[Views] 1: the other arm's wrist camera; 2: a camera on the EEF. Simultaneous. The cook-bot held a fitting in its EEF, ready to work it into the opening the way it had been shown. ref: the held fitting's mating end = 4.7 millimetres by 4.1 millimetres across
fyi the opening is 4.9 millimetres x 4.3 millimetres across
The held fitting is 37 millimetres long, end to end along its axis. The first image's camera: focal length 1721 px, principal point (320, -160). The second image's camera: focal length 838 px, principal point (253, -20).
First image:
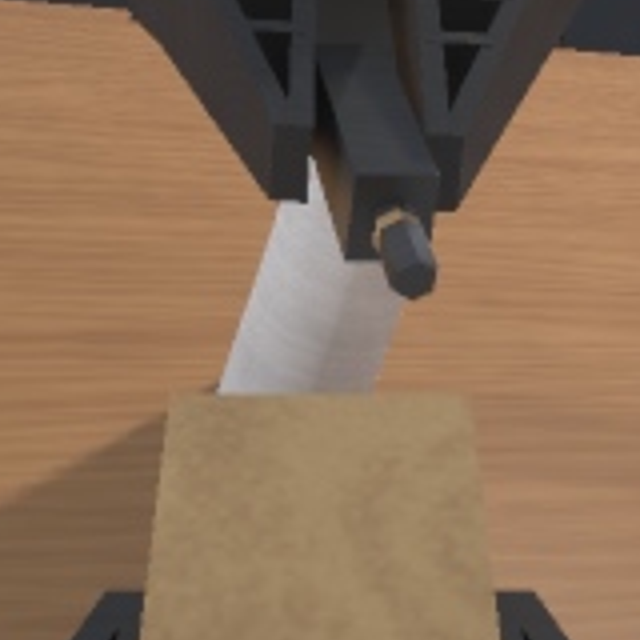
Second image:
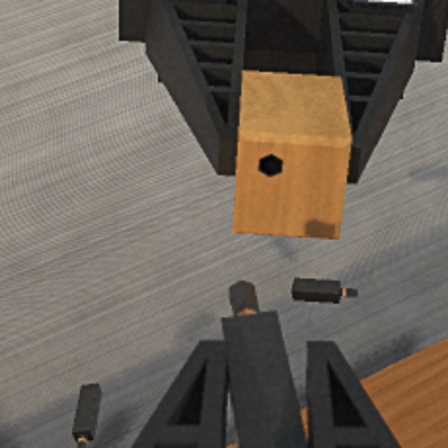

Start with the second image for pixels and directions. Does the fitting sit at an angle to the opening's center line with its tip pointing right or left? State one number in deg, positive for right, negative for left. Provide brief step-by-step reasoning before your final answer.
Tip at (241, 289)
20 mm back along its center line: (260, 394)
If it were straight, that would be at (236, 393)
The difference has a component of 23.9 px right
At about 7.43 px/mm, that's 23.9 / 7.43 = 3.2 mm
Its tail end leans asin(3.2 / 20) = 9° that way, so its tip points left
Final answer: -9

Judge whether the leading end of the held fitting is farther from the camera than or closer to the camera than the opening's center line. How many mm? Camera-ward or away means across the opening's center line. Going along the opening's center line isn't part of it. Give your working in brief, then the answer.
The second image: tip at (241, 289), opening at (270, 165)
The first image: tip at (415, 281), opening at (377, 454)
Let g be the gap along the axis, d the offset away from the second image's camera, and s the offset to the right in the second image
s ≈ -4.5 mm
In the second image it looks 19.0 mm out along the axis: 0.55 g + 0.84 d + 0.02 s = 19.0
In the first image it looks 14.1 mm out along the axis: 0.64 g - 0.76 d + 0.08 s = 14.1
Solving: g = 27.9 mm, d = 4.5 mm
Final answer: farther, 4.5 mm

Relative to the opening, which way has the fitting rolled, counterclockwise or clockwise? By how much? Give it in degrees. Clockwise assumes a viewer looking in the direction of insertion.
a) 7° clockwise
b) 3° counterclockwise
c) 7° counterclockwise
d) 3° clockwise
c

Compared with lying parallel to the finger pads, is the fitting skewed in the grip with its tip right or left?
left

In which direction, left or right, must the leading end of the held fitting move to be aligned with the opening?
right

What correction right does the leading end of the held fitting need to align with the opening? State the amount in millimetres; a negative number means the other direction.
+4.5
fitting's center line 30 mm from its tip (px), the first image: (354, 115)
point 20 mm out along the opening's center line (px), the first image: (369, 289)
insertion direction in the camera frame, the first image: [0.00, 0.35, -0.94]
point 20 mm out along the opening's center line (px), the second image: (270, 234)
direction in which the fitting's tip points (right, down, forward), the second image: [-0.14, -0.36, 0.92]
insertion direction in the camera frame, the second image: [0.02, -0.35, 0.94]
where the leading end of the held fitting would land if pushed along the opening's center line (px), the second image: (246, 186)
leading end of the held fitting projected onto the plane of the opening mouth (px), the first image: (435, 507)
